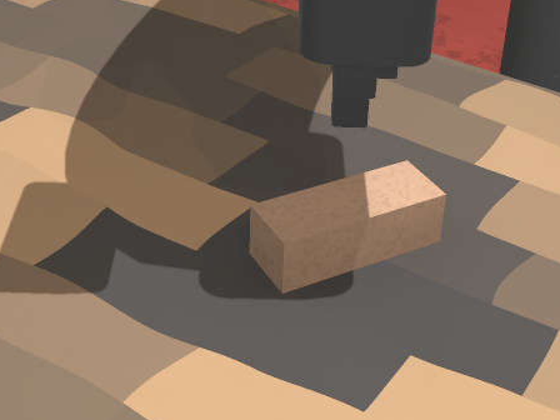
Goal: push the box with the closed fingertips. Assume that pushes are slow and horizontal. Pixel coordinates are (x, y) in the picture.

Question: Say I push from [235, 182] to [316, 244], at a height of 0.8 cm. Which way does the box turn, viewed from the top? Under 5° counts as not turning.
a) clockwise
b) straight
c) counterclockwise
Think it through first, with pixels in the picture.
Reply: In the picture, it goes mostly right.
The center of mass is at [347, 223]. Projected to the push's height, it's at [347, 231].
The push's line passes below the center of mass.
Pushing right, below the center of mass, turns it counterclockwise.
Answer: c
